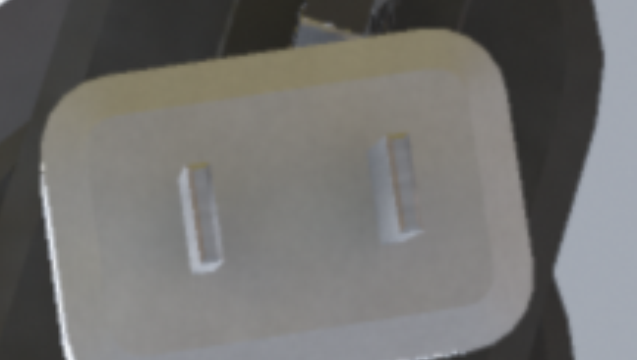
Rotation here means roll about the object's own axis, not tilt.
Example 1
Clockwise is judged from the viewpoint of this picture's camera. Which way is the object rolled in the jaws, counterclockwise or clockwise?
Counterclockwise
